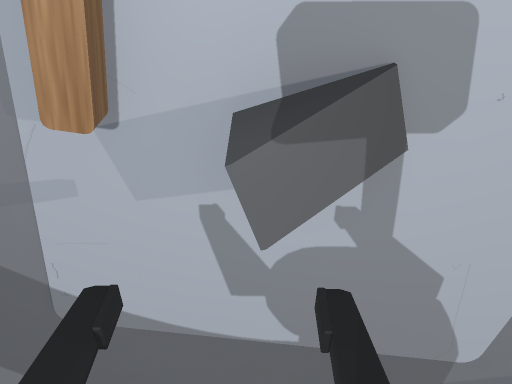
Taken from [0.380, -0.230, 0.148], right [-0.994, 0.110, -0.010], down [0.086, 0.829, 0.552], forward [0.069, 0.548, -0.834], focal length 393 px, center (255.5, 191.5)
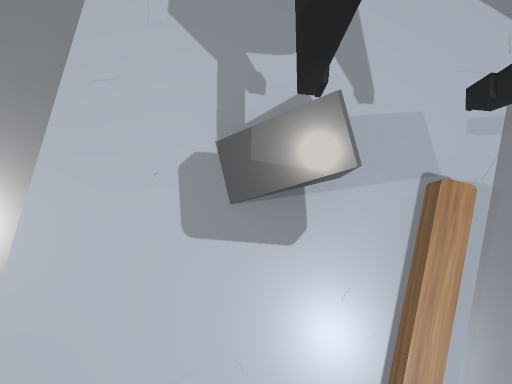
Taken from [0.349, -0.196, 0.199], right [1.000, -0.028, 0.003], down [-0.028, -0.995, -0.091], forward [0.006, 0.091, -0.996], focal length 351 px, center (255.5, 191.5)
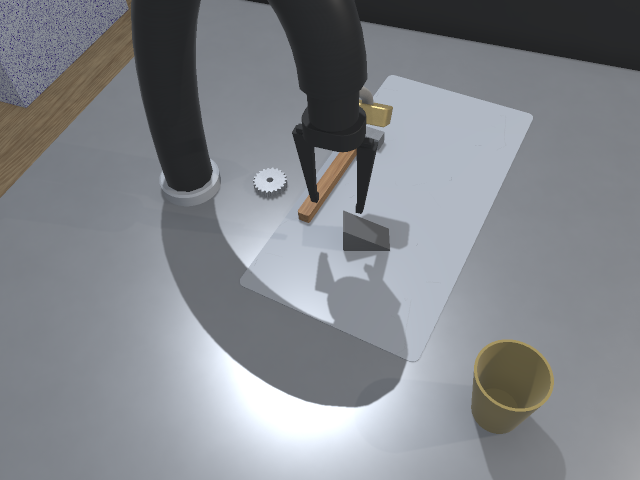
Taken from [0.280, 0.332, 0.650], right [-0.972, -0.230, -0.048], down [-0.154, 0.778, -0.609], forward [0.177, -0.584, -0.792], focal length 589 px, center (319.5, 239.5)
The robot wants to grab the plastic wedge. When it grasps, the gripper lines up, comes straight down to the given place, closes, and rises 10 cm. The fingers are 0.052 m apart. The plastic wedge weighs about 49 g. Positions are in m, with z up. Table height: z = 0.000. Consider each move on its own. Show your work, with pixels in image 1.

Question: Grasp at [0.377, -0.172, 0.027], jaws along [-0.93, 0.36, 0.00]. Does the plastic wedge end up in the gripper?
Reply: Open fingertips: [210, 115] and [359, 152]
Their height above the table: 0.027 m
Way in: clear.
The fingers overlap it by 0.011 m from their tips.
They meet a corner or a slope.
That's too steep for friction to hold.
Answer: No.

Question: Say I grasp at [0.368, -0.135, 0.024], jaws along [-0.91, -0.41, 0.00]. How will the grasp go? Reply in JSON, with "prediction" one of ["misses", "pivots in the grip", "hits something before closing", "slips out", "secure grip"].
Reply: Open fingertips: [258, 241] and [378, 187]
Their height above the table: 0.024 m
Way in: clear.
The fingers overlap it by 0.002 m from their tips.
They meet a corner or a slope.
That's too steep for friction to hold.
Answer: {"prediction": "slips out"}
